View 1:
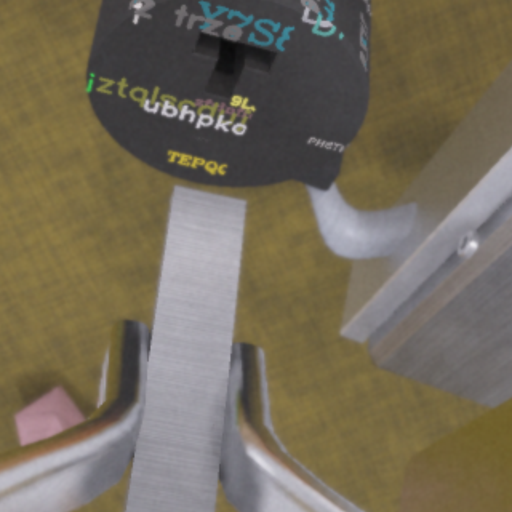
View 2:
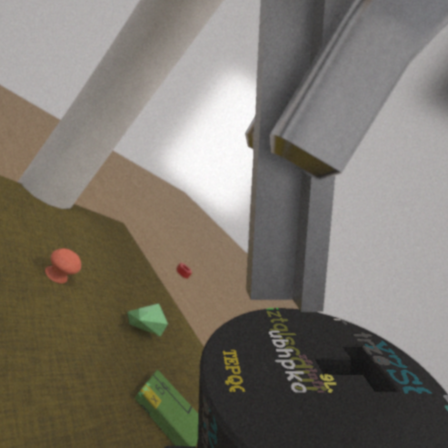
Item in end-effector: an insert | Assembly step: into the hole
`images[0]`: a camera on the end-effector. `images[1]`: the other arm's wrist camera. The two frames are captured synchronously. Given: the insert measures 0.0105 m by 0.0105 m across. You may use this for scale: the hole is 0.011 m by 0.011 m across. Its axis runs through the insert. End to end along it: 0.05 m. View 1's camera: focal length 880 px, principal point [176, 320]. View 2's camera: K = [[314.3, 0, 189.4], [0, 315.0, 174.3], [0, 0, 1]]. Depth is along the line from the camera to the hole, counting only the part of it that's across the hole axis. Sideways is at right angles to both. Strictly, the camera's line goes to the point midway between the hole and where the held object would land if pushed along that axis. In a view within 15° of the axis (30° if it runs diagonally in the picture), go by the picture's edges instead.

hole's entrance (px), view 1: [228, 71]
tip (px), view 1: [202, 213]
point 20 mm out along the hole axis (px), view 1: [213, 184]
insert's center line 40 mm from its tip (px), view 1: [169, 470]
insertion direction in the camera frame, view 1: [0.12, -0.87, 0.47]
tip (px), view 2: [278, 294]
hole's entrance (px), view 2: [348, 365]
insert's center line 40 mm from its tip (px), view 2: [295, 48]
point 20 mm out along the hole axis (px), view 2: [359, 261]
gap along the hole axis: 14.7 mm
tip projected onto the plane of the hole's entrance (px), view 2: [273, 372]
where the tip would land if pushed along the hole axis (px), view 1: [212, 137]
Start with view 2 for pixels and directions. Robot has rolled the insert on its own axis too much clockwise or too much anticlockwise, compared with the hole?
anticlockwise
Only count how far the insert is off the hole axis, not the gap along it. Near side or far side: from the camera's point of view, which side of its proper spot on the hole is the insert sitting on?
Near side
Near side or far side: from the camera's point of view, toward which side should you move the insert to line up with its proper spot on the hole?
Far side
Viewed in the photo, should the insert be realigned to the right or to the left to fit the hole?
Right
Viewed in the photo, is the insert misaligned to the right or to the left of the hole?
Left
